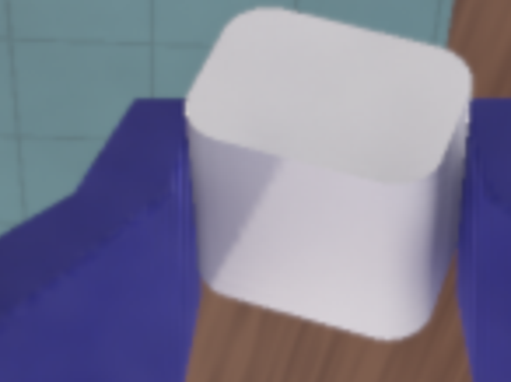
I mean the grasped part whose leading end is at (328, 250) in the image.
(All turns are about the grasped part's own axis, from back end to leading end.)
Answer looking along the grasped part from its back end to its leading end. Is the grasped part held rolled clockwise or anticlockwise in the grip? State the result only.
clockwise

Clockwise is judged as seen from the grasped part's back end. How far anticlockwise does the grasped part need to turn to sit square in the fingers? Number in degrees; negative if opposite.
19

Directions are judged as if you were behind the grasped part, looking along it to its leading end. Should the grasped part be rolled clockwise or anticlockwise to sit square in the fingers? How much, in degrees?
anticlockwise, 19 degrees
